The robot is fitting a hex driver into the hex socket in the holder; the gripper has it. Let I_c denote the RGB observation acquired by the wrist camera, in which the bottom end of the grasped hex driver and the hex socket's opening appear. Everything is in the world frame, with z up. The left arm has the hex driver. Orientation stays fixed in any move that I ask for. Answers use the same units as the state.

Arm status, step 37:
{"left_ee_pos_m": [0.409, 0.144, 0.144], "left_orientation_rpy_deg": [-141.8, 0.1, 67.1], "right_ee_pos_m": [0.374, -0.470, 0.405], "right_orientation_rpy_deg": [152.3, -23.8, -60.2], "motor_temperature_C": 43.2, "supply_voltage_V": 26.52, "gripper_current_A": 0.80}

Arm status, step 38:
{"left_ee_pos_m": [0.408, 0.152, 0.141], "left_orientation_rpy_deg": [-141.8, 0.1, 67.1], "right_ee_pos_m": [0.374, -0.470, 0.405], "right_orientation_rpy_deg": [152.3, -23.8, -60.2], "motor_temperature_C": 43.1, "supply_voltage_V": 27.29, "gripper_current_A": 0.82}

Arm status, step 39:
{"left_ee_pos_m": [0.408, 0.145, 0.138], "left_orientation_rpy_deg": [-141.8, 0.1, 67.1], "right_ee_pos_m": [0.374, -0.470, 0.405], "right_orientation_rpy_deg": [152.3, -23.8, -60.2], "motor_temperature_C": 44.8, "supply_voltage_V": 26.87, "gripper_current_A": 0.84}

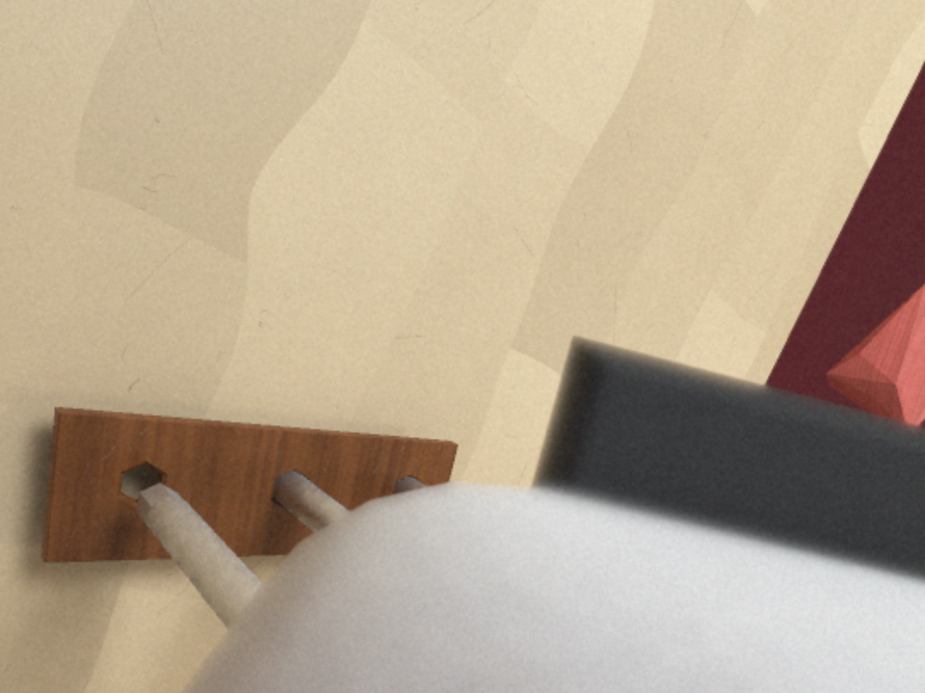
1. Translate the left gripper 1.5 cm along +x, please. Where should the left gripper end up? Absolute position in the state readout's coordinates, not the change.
[0.423, 0.145, 0.138]

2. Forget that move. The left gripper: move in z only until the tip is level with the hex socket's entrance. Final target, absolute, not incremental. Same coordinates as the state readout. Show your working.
Now at [0.408, 0.145, 0.138]
Move by [0.000, 0.000, -0.011]
x: 0.408 + 0.000 = 0.408
y: 0.145 + 0.000 = 0.145
z: 0.138 - 0.011 = 0.127
=> [0.408, 0.145, 0.127]
